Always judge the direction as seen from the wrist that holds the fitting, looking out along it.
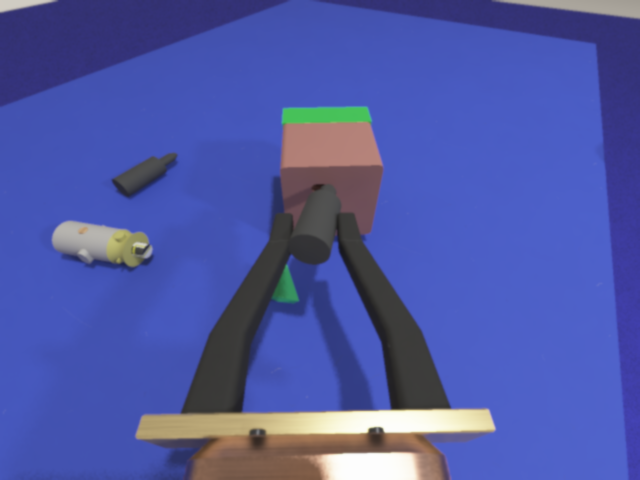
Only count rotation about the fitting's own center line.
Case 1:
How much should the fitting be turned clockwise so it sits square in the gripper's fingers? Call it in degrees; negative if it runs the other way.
-13
